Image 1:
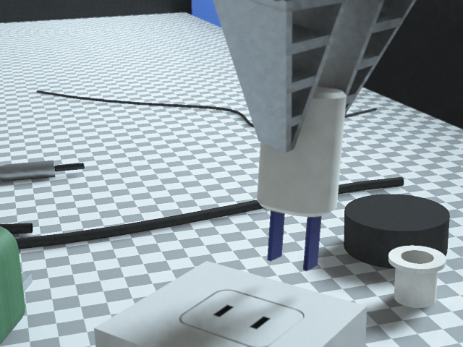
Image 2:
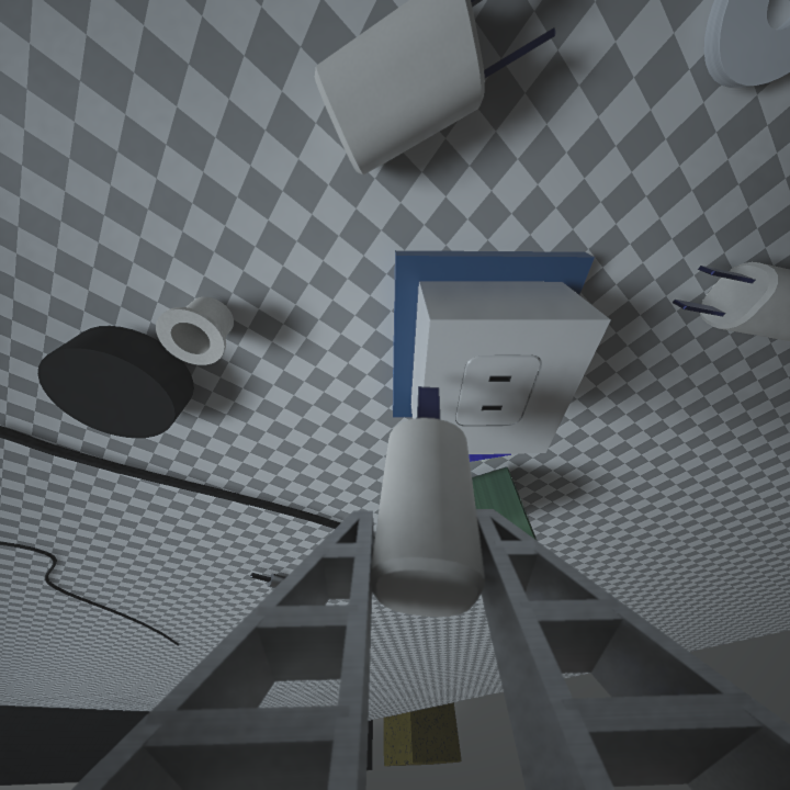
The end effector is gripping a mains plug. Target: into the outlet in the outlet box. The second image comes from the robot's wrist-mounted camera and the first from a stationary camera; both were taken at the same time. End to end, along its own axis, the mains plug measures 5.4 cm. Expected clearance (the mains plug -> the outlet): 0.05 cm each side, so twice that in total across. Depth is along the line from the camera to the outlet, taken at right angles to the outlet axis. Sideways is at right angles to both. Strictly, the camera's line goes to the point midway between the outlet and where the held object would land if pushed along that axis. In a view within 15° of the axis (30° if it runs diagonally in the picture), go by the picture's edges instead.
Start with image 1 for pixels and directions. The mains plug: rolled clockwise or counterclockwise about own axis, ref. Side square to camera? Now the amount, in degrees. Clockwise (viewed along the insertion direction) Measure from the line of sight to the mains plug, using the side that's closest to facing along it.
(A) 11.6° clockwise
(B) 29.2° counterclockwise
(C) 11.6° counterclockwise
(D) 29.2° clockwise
D
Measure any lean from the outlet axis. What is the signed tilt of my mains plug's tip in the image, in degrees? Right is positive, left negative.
-4.3°
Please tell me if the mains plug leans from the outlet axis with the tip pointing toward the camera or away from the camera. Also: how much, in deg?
Toward, 5.6°
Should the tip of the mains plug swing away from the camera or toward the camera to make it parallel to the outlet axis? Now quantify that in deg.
Away, 5.6°
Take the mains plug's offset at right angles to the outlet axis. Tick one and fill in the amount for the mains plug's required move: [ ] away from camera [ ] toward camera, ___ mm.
Toward camera, 19.5 mm
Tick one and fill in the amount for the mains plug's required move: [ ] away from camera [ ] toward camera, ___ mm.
Toward camera, 19.5 mm
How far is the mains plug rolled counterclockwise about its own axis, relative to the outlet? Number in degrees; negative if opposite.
0.0
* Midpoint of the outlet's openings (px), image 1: (241, 316)
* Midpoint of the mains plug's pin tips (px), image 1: (292, 263)
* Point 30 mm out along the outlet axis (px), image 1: (239, 219)
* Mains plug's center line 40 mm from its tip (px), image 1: (301, 135)
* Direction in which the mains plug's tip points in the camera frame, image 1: [-0.05, 0.98, 0.21]
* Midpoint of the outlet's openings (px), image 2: (495, 393)
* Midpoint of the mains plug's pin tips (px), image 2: (426, 404)
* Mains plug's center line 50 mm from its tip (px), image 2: (425, 573)
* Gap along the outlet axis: 7.3 mm
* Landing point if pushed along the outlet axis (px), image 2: (424, 389)
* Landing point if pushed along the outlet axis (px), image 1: (292, 285)
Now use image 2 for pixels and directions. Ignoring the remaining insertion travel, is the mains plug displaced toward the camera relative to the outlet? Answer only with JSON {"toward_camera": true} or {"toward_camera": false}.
{"toward_camera": true}
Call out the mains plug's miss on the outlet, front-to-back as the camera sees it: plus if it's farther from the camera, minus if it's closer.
-11.1 mm
